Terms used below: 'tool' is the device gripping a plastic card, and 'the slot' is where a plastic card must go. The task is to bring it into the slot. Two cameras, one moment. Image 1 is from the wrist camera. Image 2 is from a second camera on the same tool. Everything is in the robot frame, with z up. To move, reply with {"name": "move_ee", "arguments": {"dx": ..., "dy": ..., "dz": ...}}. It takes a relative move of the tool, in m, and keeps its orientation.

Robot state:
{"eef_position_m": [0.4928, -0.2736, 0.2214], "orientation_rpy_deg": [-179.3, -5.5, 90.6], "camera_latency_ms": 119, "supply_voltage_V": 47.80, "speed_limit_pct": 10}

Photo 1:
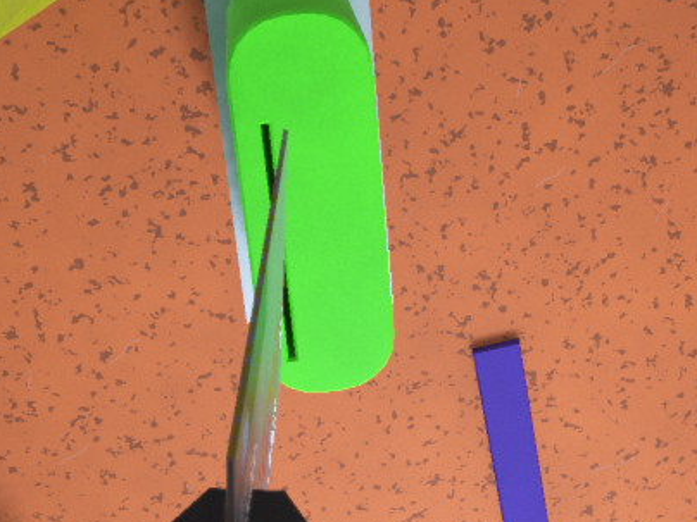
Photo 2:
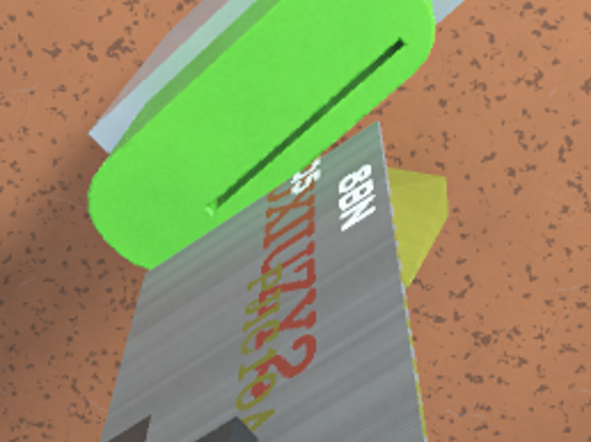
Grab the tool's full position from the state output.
[0.4928, -0.2736, 0.2214]

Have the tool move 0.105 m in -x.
{"name": "move_ee", "arguments": {"dx": -0.1050, "dy": 0.0000, "dz": 0.0000}}
